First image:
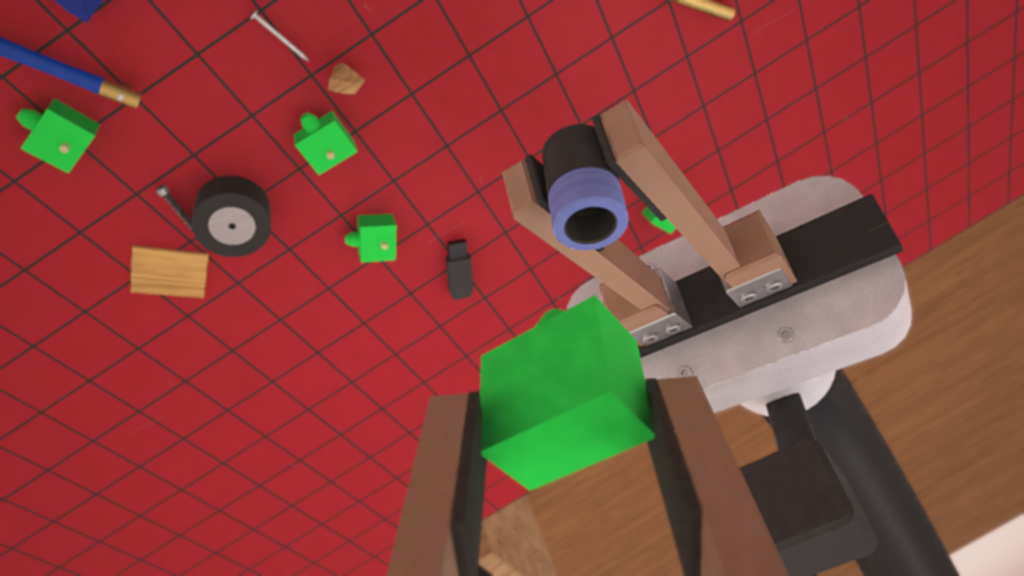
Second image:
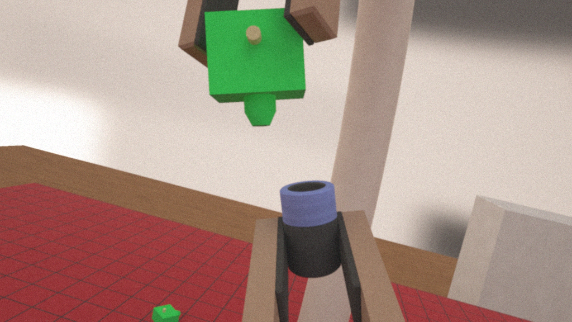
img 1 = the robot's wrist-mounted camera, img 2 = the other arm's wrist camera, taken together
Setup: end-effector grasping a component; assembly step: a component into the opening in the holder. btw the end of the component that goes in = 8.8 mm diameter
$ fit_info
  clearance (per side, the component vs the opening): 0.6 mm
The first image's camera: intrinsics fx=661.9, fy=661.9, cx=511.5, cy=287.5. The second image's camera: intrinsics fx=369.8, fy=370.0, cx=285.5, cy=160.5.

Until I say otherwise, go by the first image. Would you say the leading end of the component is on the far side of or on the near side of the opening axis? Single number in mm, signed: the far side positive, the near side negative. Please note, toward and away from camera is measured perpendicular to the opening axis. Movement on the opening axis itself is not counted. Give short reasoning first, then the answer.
The first image: leading end at [555, 318], opening at [590, 225]
The second image: leading end at [261, 125], opening at [306, 186]
Let g be the gap along the axis, d the offset away from the first image's camera, and s the offset to the right in the first image
s ≈ -9.8 mm
In the first image it looks 15.8 mm out along the axis: 0.73 g + 0.69 d + 0.03 s = 15.8
In the second image it looks 17.8 mm out along the axis: 0.97 g - 0.22 d - 0.1 s = 17.8
Solving: g = 18.3 mm, d = 4.0 mm
So: 4.0

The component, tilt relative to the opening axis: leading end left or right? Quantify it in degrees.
1 deg right

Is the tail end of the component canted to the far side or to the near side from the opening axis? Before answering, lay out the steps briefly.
If it were straight, the component would be seen about 54° from end-on
It's seen about 44° from end-on
Its tail end leans 54 - 44 = 10° to the near side, so its leading end points to the far side
So: Near side
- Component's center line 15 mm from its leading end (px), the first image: [560, 377]
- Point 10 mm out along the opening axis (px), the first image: [598, 263]
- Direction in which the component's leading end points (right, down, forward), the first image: [-0.01, -0.66, 0.75]
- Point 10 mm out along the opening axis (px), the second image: [302, 151]
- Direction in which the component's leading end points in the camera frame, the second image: [0.05, 1.00, 0.00]
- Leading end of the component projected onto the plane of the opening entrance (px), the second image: [269, 190]
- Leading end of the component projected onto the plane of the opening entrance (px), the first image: [545, 247]

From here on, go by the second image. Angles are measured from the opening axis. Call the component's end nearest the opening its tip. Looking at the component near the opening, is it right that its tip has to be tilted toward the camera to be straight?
No
